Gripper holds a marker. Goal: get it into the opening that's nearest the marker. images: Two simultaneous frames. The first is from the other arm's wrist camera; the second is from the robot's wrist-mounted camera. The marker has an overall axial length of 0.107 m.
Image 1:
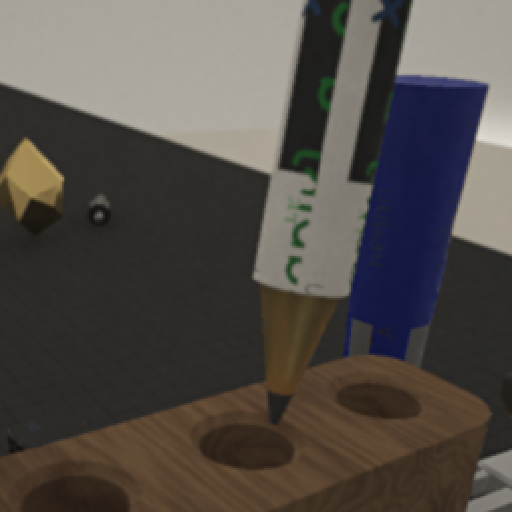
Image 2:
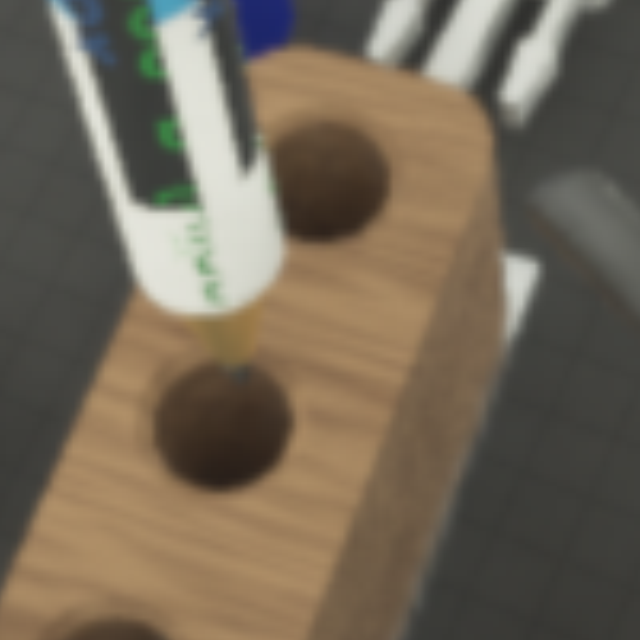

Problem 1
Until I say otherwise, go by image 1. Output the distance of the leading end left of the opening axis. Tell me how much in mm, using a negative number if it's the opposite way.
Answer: -4.2
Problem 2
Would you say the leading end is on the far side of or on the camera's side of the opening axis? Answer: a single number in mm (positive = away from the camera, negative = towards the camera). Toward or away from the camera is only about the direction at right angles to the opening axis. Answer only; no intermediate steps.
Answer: 2.1
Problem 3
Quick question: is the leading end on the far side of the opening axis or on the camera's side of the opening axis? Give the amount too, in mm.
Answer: far side, 2.1 mm
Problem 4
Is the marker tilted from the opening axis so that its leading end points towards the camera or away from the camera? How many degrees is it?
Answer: towards, 9°
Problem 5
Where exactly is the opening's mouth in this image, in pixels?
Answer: [247, 438]
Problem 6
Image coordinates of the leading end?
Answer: [273, 423]
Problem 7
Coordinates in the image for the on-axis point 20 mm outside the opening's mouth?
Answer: [256, 327]
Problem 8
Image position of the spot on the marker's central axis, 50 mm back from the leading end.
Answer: [335, 108]
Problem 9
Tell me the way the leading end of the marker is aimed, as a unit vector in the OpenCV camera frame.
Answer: [-0.15, 0.94, 0.31]
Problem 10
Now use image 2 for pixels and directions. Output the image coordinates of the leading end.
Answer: [241, 379]
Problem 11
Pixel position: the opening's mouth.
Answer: [220, 419]
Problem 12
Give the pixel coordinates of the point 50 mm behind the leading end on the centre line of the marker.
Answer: [164, 83]
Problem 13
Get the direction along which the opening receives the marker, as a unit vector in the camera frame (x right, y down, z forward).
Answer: [0.26, 0.43, 0.86]
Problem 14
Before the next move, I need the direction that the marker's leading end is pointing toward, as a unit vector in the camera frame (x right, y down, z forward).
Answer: [0.23, 0.59, 0.77]
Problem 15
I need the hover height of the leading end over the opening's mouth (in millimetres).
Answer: 2.2 mm
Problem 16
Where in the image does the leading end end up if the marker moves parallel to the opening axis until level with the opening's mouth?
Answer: [244, 386]
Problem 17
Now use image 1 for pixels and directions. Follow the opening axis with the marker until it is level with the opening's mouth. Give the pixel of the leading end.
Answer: [272, 434]
